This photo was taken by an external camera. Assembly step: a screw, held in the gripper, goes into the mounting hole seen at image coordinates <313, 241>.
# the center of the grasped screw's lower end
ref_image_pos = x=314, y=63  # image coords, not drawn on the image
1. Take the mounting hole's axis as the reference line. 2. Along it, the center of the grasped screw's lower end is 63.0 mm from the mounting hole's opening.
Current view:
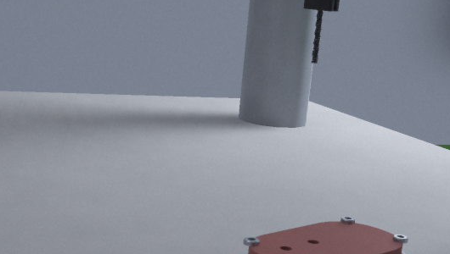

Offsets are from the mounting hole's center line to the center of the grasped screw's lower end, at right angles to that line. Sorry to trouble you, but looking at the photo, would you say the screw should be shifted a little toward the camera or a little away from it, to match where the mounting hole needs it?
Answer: toward
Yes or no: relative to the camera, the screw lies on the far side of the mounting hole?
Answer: Yes
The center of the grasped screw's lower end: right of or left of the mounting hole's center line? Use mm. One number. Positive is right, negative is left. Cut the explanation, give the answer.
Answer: -7.6
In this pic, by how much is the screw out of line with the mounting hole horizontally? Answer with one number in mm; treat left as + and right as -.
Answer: +7.6 mm
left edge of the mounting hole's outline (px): x=307, y=241
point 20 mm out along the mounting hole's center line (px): x=319, y=190
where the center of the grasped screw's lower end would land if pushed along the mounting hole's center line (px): x=297, y=212
